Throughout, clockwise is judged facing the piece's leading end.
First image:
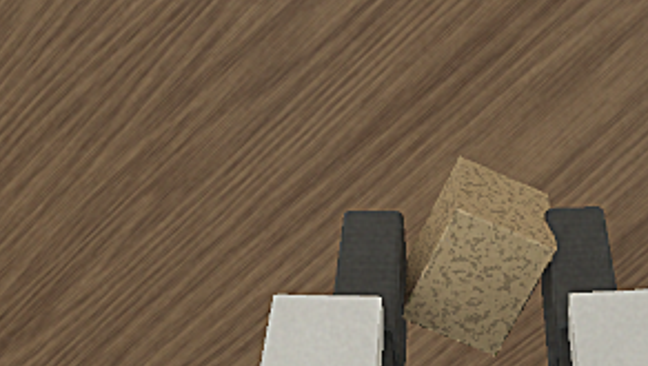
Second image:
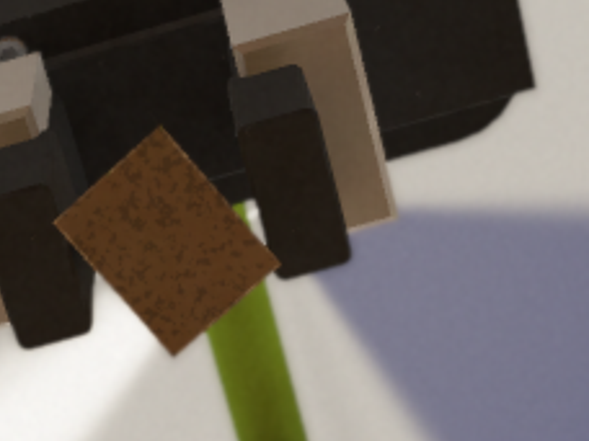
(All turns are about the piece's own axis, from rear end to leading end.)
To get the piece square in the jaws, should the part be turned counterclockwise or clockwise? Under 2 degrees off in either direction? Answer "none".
Clockwise

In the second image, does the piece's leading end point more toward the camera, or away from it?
Toward
